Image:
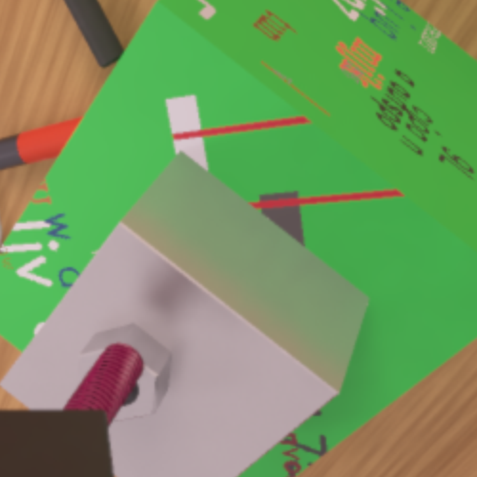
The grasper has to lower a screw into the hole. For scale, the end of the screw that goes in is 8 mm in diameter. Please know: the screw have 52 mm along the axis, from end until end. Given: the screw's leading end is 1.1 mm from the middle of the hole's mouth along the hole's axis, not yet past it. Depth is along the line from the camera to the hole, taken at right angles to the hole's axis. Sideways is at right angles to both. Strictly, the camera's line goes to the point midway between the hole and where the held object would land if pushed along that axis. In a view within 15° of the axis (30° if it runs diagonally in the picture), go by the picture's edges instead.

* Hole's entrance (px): (115, 385)

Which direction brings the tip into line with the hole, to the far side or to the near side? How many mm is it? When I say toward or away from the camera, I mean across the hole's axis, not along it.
6.6 mm to the far side
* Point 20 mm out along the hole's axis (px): (72, 452)
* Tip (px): (123, 361)
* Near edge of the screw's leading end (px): (133, 346)
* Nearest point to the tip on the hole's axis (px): (113, 389)
